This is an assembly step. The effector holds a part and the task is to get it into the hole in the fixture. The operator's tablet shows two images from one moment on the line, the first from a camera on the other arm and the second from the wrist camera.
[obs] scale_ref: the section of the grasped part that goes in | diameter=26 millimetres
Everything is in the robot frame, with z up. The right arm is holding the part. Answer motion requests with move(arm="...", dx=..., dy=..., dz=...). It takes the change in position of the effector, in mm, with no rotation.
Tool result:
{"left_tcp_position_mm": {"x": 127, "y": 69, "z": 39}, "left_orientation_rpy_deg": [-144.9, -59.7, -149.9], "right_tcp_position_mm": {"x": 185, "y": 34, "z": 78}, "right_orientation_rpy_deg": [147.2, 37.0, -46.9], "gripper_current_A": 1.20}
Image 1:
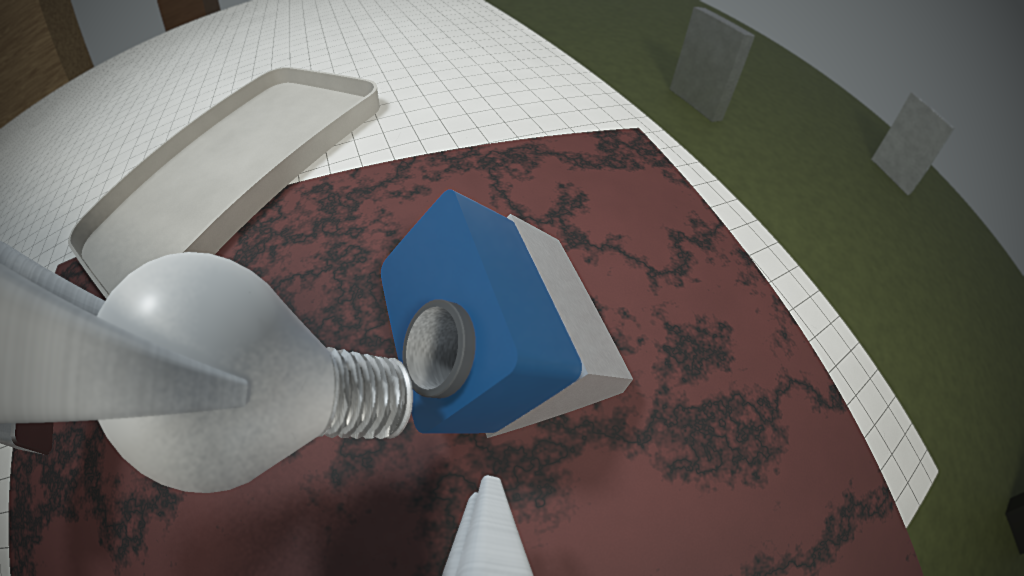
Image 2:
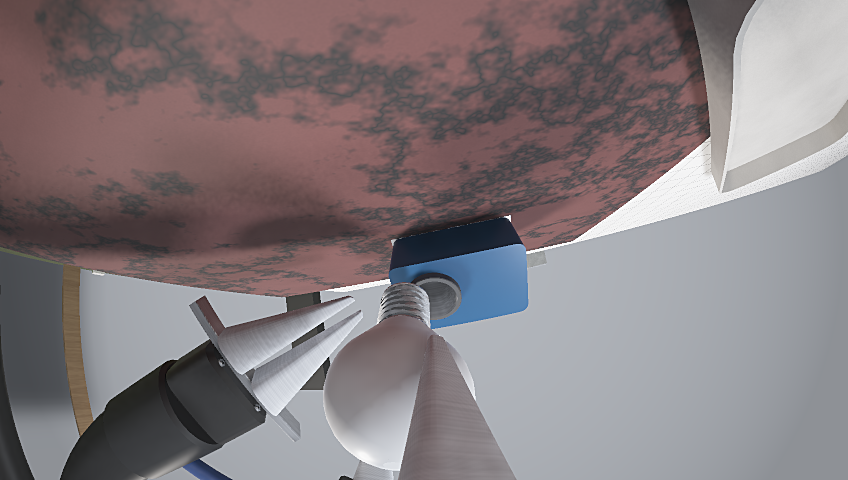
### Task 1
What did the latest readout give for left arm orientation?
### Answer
[-144.9, -59.7, -149.9]
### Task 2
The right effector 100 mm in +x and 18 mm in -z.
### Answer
move(arm="right", dx=100, dy=0, dz=-18)
